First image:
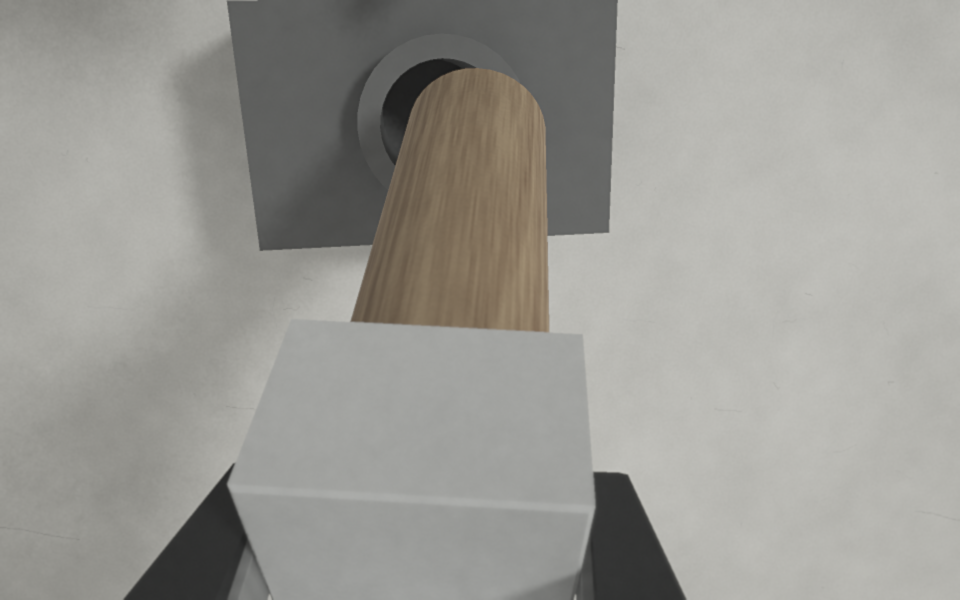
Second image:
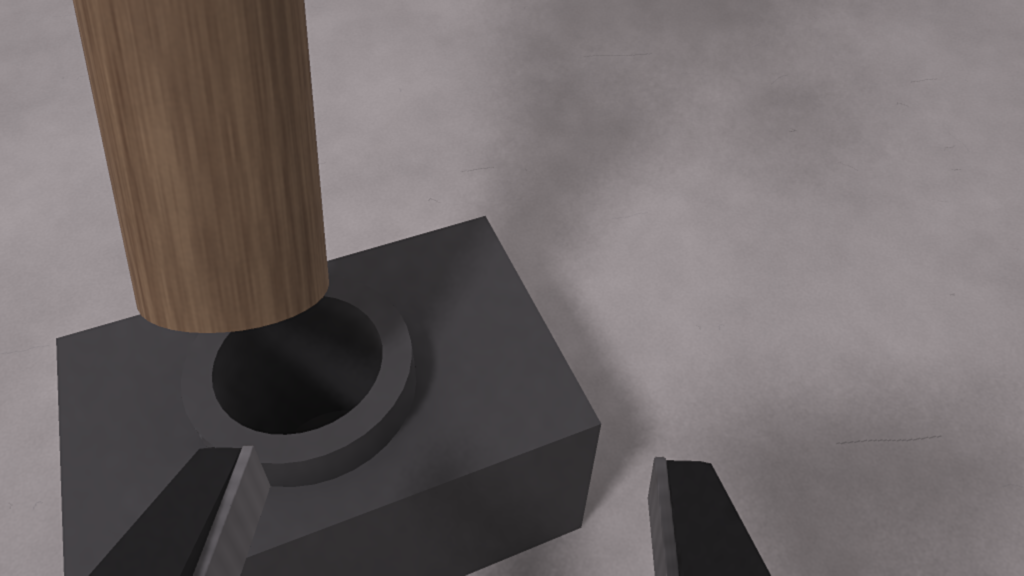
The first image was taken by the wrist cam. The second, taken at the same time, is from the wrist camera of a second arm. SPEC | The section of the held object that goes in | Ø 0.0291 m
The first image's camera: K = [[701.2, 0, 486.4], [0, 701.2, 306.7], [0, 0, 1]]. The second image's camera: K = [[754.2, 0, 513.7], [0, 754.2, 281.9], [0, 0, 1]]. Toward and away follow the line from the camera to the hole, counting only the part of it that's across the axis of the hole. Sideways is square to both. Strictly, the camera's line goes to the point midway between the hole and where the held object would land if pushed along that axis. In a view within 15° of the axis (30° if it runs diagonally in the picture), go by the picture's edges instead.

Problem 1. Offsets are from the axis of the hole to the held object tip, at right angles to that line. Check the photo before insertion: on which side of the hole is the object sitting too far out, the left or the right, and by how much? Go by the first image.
The right, 5 mm
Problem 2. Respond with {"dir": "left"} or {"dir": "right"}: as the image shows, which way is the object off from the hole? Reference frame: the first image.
{"dir": "right"}
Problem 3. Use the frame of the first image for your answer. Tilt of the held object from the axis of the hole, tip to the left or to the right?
right
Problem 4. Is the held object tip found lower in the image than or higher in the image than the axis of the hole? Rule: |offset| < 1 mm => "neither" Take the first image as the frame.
neither
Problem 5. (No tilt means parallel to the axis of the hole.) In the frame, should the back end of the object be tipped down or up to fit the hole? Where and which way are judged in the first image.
up
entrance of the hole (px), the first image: [444, 126]
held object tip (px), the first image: [477, 134]
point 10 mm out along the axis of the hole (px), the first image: [447, 129]
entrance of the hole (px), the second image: [298, 360]
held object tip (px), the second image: [236, 289]
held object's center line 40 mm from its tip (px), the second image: [198, 28]
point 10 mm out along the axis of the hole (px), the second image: [286, 327]
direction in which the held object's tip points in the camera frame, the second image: [-0.02, 0.91, 0.42]
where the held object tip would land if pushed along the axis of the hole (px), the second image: [270, 368]
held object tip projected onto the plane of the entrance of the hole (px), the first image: [466, 125]
